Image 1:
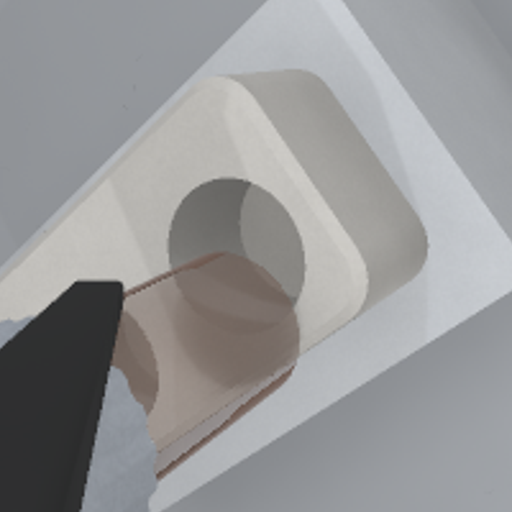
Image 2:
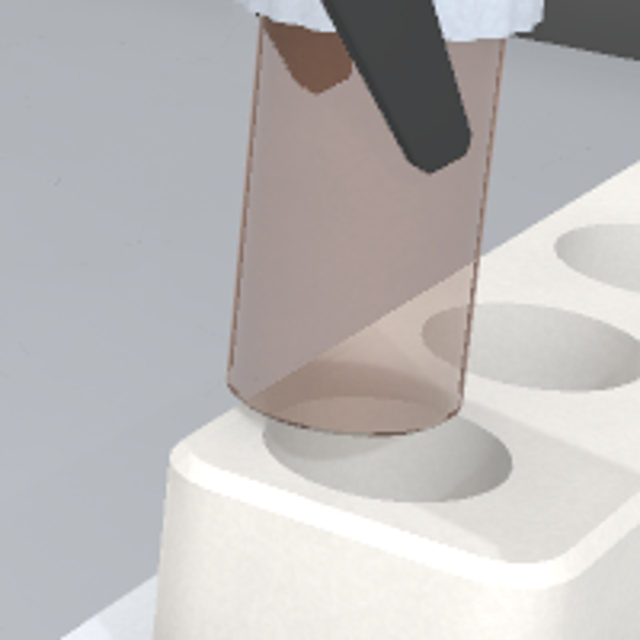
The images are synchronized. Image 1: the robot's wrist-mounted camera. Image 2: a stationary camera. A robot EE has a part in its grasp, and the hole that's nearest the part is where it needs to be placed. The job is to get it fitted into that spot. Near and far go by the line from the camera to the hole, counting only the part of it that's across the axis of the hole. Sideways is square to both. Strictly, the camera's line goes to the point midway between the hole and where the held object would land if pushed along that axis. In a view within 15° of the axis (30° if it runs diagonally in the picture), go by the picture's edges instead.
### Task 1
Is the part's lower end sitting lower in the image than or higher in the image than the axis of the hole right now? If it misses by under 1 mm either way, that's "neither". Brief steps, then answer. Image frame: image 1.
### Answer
Leading end at (234,325), hole at (234,257)
Gap along the axis ≈ 0.8 mm
Pushed straight in, it lands at (236,323)
Its miss has a component of 61.2 px down in the image
Scale that way ≈ 5.84 px/mm
Offset = 61.2 / 5.84 = 10.5 mm
Final answer: Lower
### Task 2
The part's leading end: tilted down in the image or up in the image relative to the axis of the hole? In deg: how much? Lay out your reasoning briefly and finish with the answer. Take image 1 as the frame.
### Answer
Leading end at (234,325)
30 mm back along its center line: (127,390)
If it were straight, that would be at (128,380)
The difference has a component of 8.9 px down in the image
At about 6.85 px/mm, that's 8.9 / 6.85 = 1.3 mm
Its tail end leans asin(1.3 / 30) = 2° that way, so its leading end points up in the image
Final answer: 2 degrees up
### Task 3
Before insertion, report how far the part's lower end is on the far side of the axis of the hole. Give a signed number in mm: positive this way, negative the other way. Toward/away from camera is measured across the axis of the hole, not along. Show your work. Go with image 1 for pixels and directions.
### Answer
Image 1: leading end at (234,325), hole at (234,257)
Image 2: leading end at (342,397), hole at (387,447)
Let g be the gap along the axis, d the offset away from image 1's camera, and s the offset downward in image 1
s ≈ 10.5 mm
In image 1 it looks 4.3 mm out along the axis: 0.56 g + 0.83 d - 0.05 s = 4.3
In image 2 it looks 5.0 mm out along the axis: 0.91 g + 0.34 d + 0.23 s = 5.0
Solving: g = 0.9 mm, d = 5.2 mm
Final answer: 5.2
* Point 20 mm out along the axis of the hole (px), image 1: (166,285)
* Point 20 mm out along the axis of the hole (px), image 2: (409,278)
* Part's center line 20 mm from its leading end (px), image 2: (360,229)
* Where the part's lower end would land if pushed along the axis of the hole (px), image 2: (341,404)
